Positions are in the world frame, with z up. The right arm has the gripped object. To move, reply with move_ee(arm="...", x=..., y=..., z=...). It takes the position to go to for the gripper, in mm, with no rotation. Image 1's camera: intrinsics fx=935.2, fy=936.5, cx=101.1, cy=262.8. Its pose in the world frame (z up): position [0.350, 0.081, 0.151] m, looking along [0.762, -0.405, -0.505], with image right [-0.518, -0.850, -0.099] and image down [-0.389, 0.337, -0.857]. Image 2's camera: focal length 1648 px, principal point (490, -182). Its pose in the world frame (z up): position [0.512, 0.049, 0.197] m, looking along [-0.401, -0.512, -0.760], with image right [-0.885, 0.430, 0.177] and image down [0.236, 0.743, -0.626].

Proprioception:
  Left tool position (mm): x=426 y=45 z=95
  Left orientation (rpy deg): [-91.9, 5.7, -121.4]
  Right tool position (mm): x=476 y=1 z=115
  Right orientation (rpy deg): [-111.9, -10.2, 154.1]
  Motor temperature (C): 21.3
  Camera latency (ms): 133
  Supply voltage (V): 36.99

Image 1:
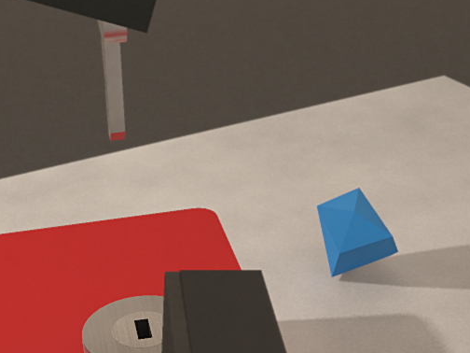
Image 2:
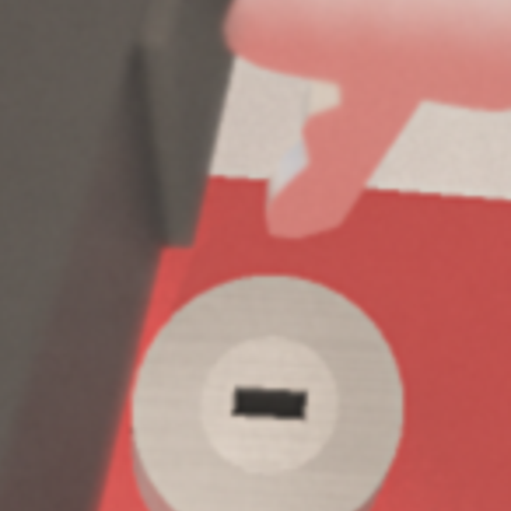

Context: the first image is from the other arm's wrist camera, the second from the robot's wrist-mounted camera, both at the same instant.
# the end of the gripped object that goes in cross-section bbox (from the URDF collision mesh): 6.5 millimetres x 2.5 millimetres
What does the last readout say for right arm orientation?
[-111.9, -10.2, 154.1]
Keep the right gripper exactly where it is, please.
move_ee(arm="right", x=476, y=1, z=115)
